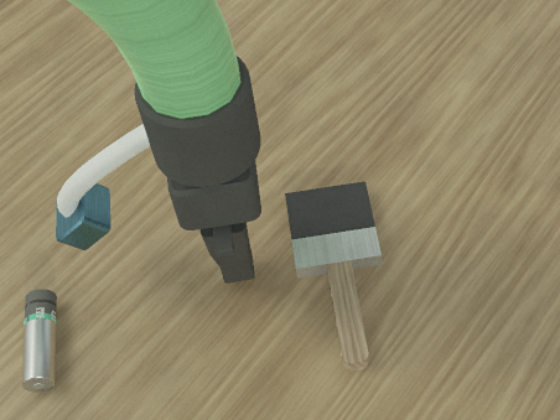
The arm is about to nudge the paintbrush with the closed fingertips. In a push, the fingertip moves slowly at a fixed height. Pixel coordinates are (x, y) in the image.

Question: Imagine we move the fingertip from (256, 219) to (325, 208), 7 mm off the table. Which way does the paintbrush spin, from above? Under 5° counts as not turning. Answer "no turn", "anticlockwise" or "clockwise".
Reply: clockwise
